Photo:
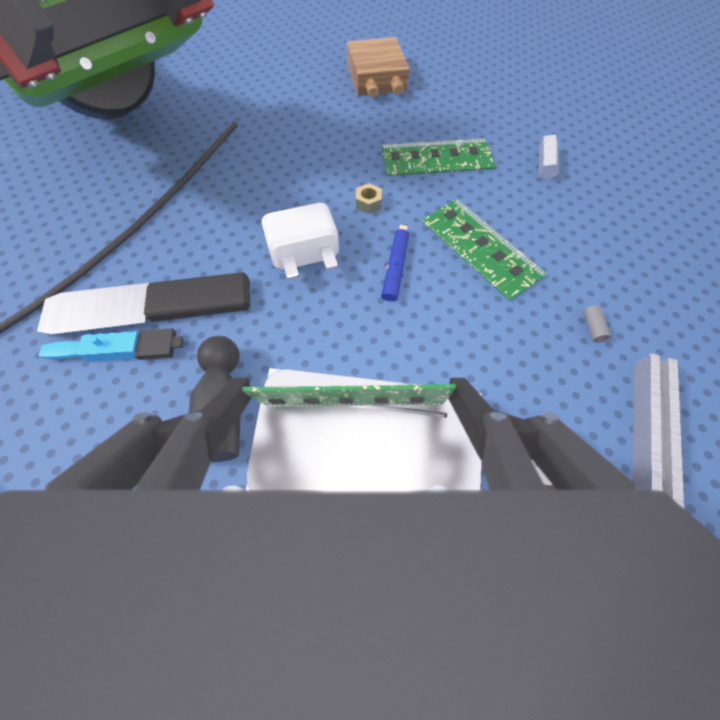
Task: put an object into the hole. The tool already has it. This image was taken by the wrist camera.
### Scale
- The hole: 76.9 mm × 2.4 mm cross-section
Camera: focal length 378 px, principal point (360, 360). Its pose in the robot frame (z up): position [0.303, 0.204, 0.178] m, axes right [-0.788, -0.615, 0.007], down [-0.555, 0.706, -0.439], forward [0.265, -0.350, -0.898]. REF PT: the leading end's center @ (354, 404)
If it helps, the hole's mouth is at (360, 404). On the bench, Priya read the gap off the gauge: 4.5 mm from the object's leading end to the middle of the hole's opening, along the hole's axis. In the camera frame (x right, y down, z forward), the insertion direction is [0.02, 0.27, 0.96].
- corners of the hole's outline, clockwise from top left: (278, 392), (445, 412), (445, 417), (277, 397)
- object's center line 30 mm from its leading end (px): (347, 388)
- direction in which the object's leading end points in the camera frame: [0.07, 0.30, 0.95]
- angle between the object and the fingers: 36.8°
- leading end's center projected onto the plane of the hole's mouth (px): (354, 405)
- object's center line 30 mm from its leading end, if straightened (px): (351, 390)
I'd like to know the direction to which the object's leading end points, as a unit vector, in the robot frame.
[0.03, -0.16, -0.99]
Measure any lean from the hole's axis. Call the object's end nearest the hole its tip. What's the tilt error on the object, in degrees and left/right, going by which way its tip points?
3.1° right
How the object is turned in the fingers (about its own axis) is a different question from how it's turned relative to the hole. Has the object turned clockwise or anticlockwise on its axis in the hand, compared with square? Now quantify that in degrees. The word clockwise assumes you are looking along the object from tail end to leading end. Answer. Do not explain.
clockwise, 0.1°
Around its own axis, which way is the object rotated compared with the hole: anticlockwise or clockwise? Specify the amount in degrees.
anticlockwise, 7.1°
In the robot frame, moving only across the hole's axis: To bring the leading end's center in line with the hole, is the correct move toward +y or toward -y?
-y
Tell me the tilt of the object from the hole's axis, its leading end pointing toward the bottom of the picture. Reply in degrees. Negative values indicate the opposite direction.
1.7
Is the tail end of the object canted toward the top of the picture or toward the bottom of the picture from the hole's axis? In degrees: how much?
up, 1.7°
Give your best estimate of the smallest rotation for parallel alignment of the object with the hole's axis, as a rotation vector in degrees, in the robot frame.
[1, -3, 1]
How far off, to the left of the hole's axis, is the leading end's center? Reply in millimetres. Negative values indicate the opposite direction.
2.7
